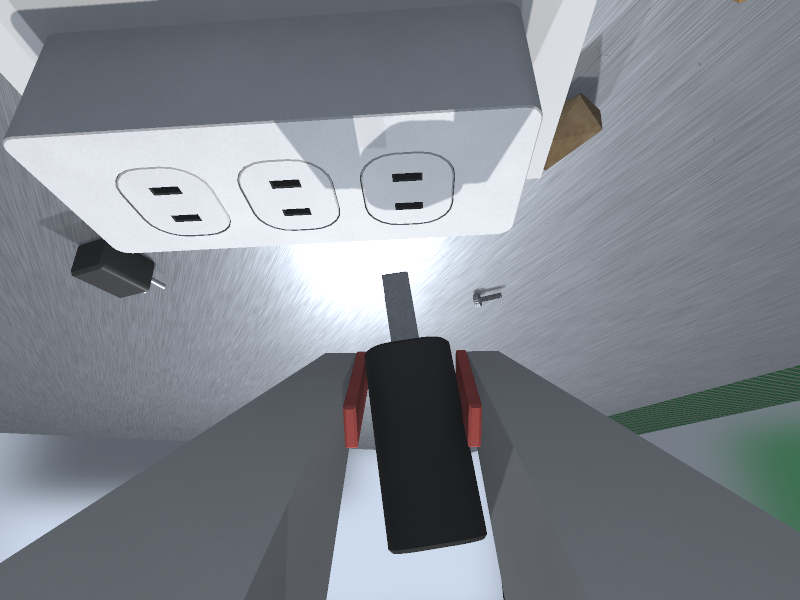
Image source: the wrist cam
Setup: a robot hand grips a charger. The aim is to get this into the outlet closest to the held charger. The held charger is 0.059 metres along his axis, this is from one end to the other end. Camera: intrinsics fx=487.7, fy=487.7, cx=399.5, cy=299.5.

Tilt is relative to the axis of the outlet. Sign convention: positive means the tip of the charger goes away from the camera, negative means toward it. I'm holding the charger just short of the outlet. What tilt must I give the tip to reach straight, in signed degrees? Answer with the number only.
3
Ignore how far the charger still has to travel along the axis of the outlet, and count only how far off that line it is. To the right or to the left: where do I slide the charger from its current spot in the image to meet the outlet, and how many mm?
To the right, 4 mm
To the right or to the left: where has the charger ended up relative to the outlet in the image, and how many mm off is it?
To the left, 4 mm
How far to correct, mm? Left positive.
-4 mm
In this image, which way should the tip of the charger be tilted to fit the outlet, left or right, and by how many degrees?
Right, 7 degrees
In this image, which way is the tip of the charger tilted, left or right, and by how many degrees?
Left, 7 degrees
